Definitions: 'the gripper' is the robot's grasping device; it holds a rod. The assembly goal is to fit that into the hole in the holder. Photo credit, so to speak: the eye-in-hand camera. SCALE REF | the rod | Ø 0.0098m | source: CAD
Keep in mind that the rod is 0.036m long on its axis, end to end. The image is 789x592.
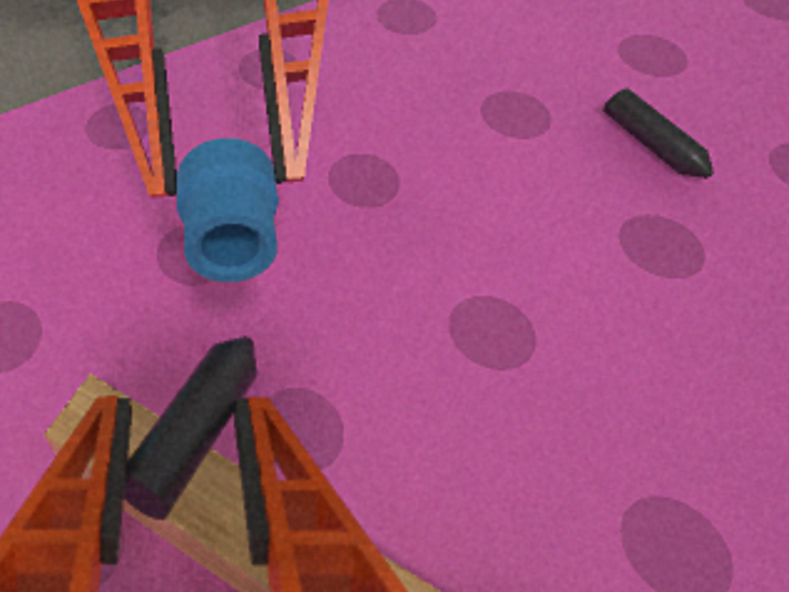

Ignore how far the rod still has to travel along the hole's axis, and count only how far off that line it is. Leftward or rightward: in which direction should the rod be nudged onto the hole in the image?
Leftward

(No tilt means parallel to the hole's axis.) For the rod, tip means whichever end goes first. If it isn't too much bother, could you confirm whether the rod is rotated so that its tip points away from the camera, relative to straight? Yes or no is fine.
Yes

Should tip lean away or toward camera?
toward

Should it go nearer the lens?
Yes

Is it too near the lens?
No

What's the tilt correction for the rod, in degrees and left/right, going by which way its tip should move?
31.3° left

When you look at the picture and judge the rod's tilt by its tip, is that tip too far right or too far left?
The tip is too far right.
